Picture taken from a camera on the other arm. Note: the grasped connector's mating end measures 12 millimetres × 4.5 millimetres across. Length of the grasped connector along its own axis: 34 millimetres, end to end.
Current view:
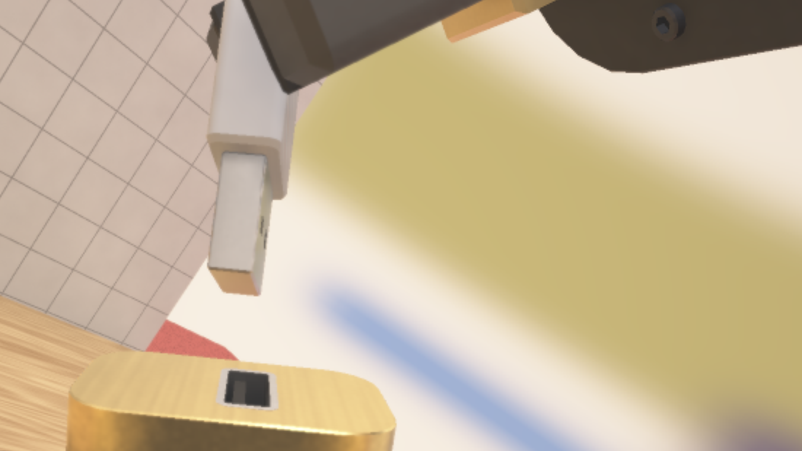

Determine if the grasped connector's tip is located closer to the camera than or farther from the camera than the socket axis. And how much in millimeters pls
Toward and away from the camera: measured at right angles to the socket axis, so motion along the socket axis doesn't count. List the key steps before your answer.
Leading end at (235, 284), socket at (247, 387)
Gap along the axis ≈ 12.3 mm
Pushed straight in, it lands at (224, 395)
Its miss has a component of 10.5 px closer to the camera
Scale that way ≈ 2.8 px/mm
Offset = 10.5 / 2.8 = 3.8 mm
Answer: 3.8 mm closer
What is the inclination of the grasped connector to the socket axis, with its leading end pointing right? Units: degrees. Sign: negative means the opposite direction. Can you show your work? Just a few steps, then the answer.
Leading end at (235, 284)
20 mm back along its center line: (258, 103)
If it were straight, that would be at (255, 82)
The difference has a component of 4.1 px right
At about 9.73 px/mm, that's 4.1 / 9.73 = 0.4 mm
Its rear end leans asin(0.4 / 20) = 1° that way, so its leading end points left
Answer: -1
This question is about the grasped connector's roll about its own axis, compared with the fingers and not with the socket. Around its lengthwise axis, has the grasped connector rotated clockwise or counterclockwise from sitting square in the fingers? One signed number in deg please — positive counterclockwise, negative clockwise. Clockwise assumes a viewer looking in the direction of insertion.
-16
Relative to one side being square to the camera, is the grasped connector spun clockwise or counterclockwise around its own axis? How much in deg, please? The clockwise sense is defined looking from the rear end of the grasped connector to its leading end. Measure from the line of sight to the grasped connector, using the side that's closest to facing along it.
7° clockwise
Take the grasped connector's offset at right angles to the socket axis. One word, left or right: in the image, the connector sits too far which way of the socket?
left
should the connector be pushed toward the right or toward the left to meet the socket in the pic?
toward the right
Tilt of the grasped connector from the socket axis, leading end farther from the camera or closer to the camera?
closer
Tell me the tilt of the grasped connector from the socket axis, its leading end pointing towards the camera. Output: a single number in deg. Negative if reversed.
+20
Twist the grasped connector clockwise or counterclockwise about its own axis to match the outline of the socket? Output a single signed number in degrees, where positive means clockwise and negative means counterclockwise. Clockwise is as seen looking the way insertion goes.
-7
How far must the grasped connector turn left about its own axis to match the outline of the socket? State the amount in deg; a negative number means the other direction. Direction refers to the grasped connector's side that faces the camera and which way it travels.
-7
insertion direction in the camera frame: [-0.10, 0.97, 0.22]
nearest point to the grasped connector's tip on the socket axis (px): (259, 281)
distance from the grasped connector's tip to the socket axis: 4.5 mm
